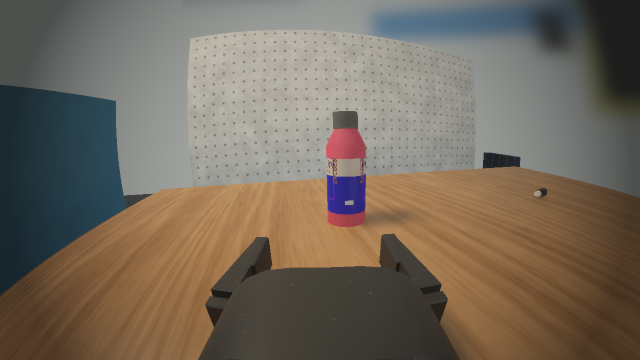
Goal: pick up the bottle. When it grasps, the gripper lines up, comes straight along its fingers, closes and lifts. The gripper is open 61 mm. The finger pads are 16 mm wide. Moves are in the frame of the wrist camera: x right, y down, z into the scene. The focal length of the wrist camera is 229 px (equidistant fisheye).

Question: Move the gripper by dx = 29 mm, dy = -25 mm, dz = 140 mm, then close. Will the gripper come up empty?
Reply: No
